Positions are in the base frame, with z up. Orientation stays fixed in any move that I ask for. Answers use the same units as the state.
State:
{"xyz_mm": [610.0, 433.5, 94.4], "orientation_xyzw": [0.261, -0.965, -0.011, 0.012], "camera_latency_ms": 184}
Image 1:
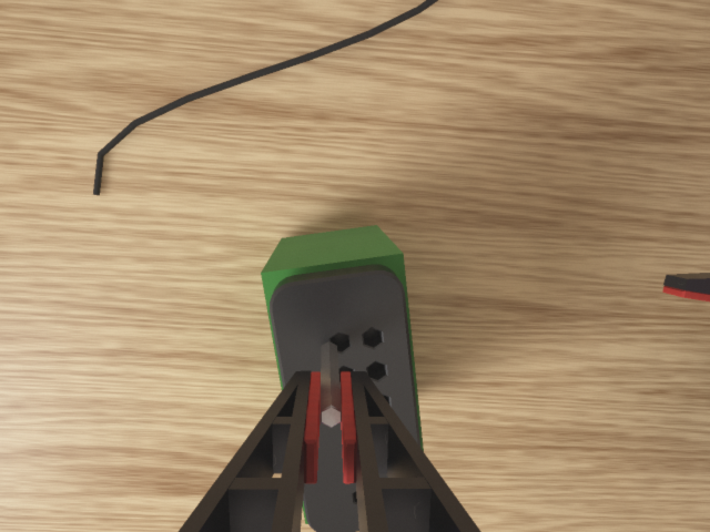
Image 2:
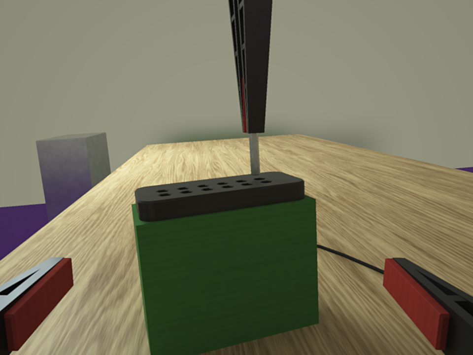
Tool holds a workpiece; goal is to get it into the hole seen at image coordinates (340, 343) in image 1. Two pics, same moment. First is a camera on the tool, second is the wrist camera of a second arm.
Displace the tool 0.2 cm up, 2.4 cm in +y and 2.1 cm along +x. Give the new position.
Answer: [631.0, 457.5, 96.4]
